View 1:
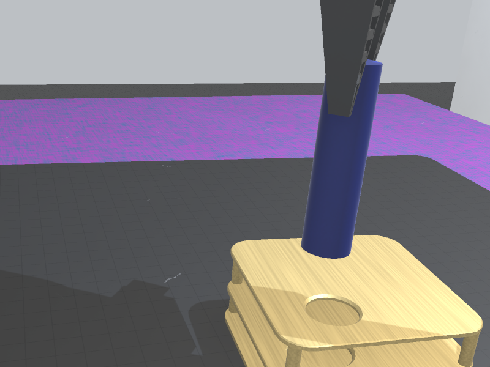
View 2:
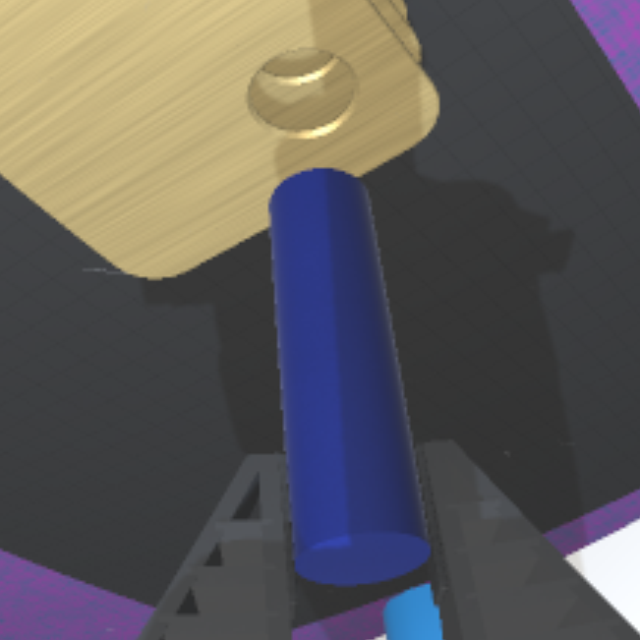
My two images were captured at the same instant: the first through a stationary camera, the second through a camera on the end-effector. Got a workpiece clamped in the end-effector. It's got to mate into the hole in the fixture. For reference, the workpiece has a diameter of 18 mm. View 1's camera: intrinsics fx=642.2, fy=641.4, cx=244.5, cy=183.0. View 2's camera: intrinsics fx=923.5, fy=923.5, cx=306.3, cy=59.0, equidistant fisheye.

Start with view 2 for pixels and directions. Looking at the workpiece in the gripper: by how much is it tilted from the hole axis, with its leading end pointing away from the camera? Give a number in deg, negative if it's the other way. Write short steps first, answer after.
If it were straight, the workpiece would be seen about 46° from end-on
It's seen about 45° from end-on
Its rear end leans 46 - 45 = 1° nearer to the camera, so its leading end points further from the camera
Answer: +1

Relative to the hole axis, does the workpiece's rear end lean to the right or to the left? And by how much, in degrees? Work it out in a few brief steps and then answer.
Leading end at x=319, y=205
50 mm back along its center line: x=349, y=449
If it were straight, that would be at x=362, y=449
The difference has a component of 13.3 px to the left
At about 7.08 px/mm, that's 13.3 / 7.08 = 1.9 mm
Its rear end leans asin(1.9 / 50) = 2° that way, so its leading end points to the right
Answer: left, 2 degrees

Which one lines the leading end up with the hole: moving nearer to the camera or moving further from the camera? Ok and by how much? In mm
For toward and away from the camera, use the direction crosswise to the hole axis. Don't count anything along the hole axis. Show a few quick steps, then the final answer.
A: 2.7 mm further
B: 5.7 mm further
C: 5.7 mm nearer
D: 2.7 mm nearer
View 2: leading end at x=319, y=205, hole at x=303, y=95
View 1: leading end at x=325, y=247, hole at x=332, y=309
Let g be the gap along the axis, d the offset away from view 2's camera, and s the offset to the right in view 2
s ≈ -0.7 mm
In view 2 it looks 19.7 mm out along the axis: 0.63 g + 0.78 d = 19.7
In view 1 it looks 21.1 mm out along the axis: 0.86 g - 0.02 d - 0.5 s = 21.1
Solving: g = 24.3 mm, d = 5.7 mm
Answer: C

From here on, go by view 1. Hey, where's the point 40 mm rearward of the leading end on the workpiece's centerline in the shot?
x=342, y=141

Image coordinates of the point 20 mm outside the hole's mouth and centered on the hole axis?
x=340, y=261

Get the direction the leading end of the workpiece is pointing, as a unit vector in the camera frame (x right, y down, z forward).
[-0.10, 0.94, 0.31]

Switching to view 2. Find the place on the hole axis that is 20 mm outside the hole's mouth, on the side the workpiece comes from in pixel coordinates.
x=316, y=164

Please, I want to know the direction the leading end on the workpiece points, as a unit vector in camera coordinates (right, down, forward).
[-0.08, -0.58, 0.81]

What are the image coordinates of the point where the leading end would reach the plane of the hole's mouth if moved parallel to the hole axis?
x=304, y=118

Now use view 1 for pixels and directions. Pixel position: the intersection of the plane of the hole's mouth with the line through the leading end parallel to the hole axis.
x=317, y=305
